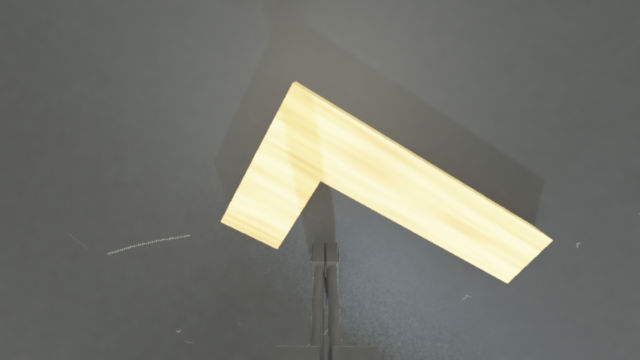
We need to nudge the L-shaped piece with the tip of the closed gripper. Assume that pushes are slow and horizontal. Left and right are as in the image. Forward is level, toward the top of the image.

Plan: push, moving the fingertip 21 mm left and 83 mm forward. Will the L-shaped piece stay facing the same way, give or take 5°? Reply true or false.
false
